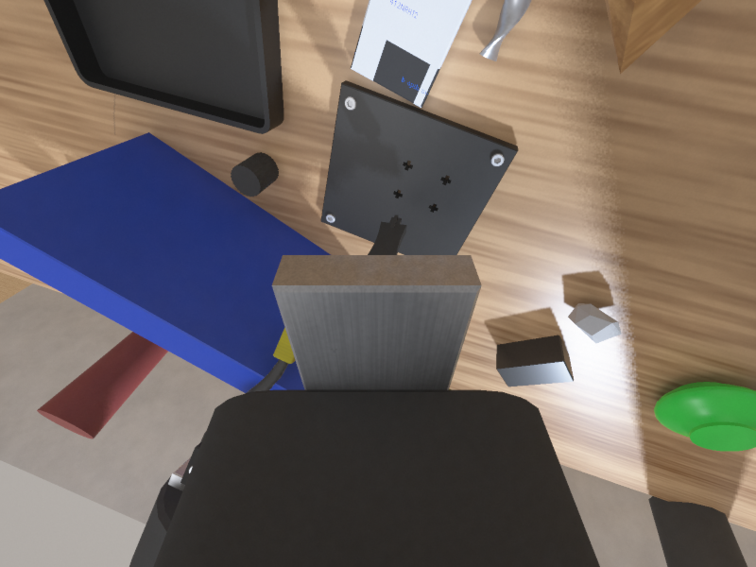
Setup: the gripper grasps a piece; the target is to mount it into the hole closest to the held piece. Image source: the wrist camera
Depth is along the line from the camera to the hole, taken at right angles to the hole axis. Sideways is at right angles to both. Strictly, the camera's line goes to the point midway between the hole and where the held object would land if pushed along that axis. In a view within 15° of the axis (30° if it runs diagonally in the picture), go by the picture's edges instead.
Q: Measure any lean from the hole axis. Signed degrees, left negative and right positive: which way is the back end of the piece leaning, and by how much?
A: +3°
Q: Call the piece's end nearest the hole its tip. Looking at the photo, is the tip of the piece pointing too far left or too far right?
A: It's pointing too far left.
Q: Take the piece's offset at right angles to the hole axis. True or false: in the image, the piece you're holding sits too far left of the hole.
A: False
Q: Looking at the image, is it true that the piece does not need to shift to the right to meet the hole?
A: Yes
